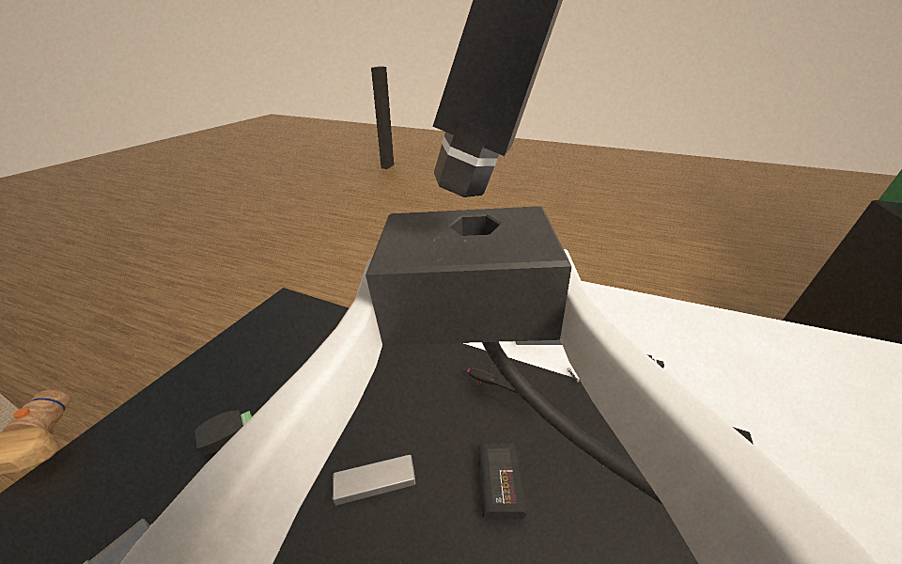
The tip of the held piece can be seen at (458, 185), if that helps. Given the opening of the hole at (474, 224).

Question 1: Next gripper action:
Swing the held piece's back end 21° left, pivoting on its tip. Twist it 16° counterclockwise, as seen from its back end. Shift the held piece 4 mm right and 4 mm away from the camera. Then push it straight in.
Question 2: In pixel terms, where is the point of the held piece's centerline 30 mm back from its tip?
(512, 23)
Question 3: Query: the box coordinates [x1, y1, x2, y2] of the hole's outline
[451, 214, 498, 234]
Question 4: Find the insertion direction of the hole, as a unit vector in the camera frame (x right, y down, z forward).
[0.06, 0.82, 0.57]
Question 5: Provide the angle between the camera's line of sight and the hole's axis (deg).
64°
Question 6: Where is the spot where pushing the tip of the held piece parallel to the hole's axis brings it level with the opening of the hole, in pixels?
(460, 232)
